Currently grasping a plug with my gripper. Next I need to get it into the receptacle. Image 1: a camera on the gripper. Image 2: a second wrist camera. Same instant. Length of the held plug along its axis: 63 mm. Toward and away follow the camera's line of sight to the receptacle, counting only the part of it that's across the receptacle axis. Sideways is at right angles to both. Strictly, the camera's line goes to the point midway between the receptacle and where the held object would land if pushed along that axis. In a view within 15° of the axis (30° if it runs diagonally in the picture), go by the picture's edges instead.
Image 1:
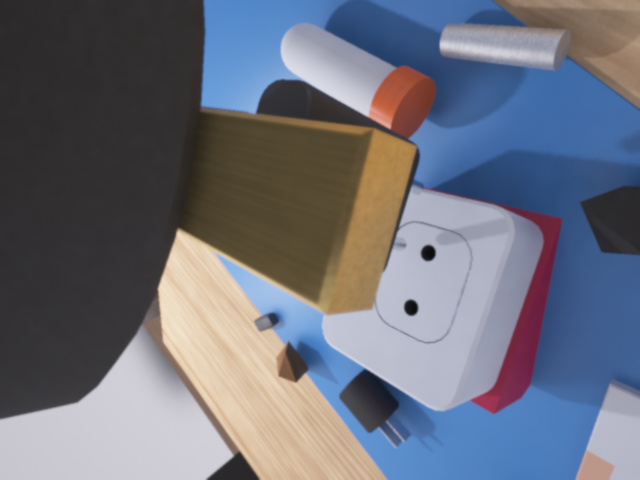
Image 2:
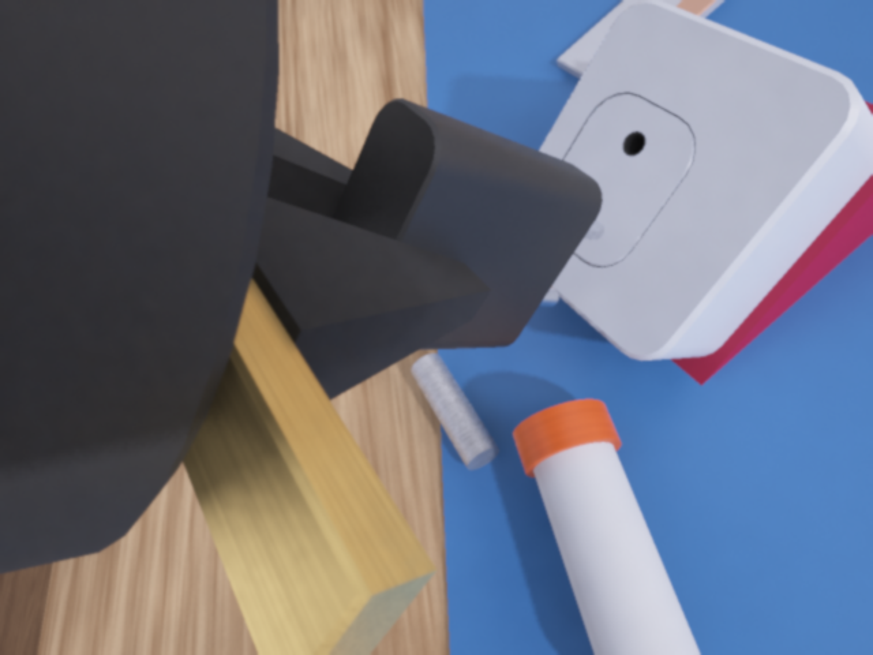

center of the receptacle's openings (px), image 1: [419, 280]
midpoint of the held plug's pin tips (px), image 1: [410, 216]
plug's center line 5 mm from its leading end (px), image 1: [402, 214]
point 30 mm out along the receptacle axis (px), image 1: [366, 277]
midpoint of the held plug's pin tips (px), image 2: [573, 265]
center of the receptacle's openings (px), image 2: [609, 181]
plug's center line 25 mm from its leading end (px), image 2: [508, 255]
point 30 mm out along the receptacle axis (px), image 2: [535, 151]
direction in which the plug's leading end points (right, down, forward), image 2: [0.71, 0.00, 0.71]
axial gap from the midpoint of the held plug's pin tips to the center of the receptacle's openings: 5.1 mm
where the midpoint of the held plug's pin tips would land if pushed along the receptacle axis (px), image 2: [585, 267]
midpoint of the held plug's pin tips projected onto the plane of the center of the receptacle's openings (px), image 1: [417, 218]

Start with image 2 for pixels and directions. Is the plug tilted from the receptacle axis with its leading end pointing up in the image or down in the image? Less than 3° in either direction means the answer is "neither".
neither

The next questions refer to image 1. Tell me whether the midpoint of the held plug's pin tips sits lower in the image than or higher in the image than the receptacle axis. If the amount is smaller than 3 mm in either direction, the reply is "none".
higher

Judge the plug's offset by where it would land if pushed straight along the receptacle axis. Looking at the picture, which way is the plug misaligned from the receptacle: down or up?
Up
